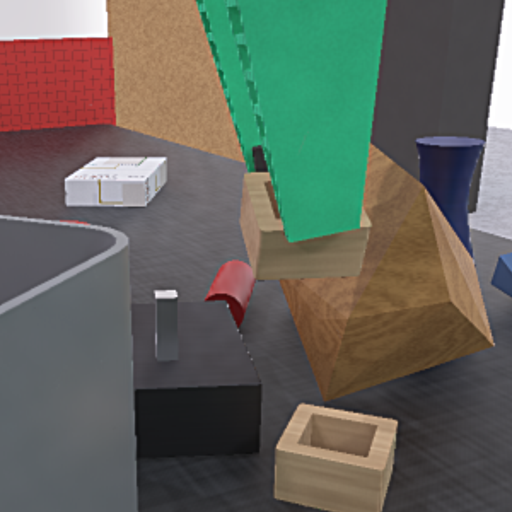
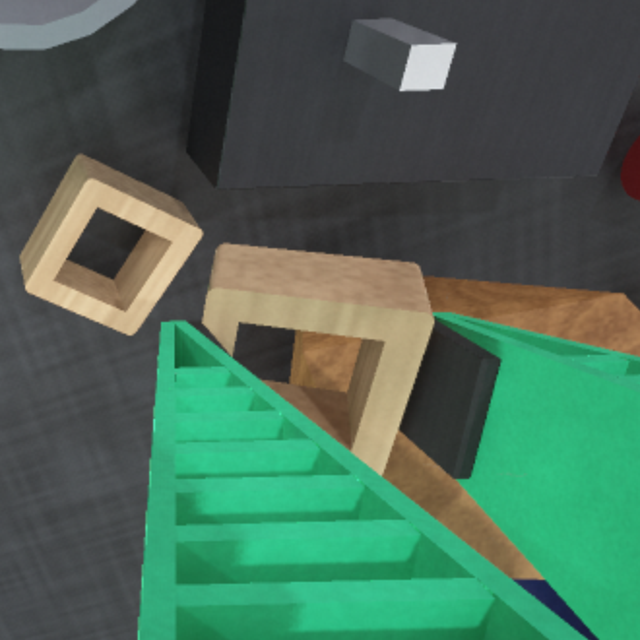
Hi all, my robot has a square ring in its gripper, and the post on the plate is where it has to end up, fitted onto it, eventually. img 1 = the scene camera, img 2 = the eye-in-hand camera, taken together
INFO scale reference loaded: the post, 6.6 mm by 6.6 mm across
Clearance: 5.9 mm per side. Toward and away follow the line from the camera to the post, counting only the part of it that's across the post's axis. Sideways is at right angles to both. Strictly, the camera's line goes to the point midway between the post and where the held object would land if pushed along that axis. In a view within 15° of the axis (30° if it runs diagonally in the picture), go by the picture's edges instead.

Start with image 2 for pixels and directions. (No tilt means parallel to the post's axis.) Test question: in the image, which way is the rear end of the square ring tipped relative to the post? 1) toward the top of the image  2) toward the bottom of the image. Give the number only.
2
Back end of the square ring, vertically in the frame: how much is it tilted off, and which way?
12°, down
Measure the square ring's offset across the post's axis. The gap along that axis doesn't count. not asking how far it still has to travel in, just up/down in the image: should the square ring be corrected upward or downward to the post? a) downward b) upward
b
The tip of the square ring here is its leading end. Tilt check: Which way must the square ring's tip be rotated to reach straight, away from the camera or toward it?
The tip must be rotated 16° toward the camera.
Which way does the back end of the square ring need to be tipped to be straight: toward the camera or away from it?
The back end needs to be tipped away from the camera.
